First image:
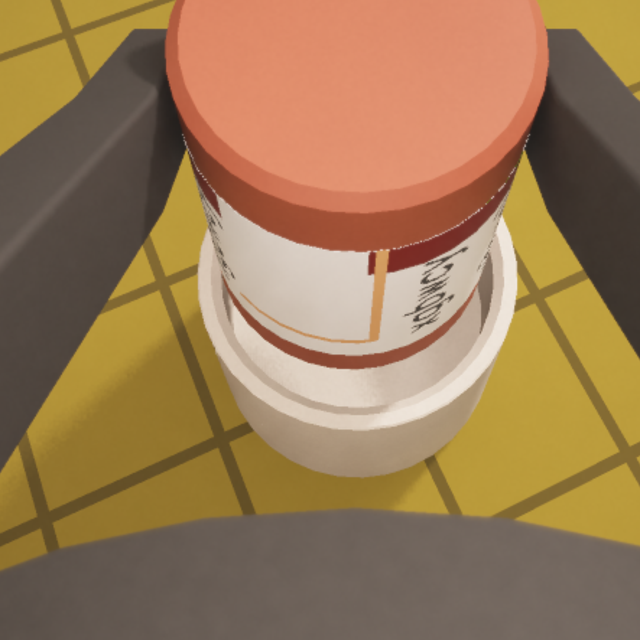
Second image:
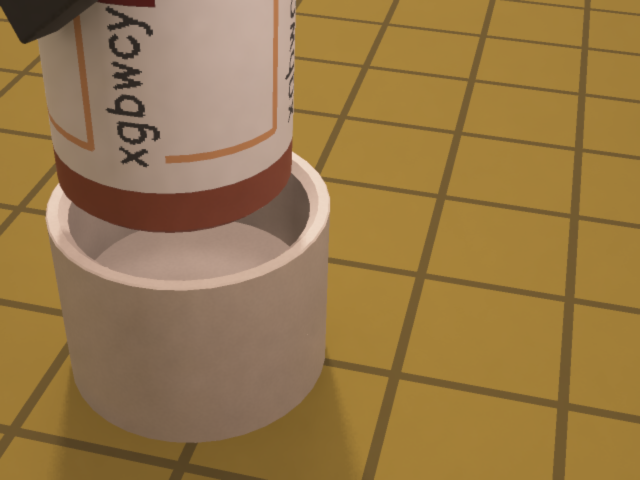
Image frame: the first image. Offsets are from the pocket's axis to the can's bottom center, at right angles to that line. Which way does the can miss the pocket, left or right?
left
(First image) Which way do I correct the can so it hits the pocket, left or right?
right
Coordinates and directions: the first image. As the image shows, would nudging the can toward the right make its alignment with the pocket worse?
No
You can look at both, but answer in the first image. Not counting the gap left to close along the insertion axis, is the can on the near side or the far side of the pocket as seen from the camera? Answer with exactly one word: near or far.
far
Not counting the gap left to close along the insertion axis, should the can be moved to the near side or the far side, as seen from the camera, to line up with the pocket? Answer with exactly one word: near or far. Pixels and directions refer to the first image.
near
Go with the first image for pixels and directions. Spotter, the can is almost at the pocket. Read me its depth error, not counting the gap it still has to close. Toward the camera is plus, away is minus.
-2 mm
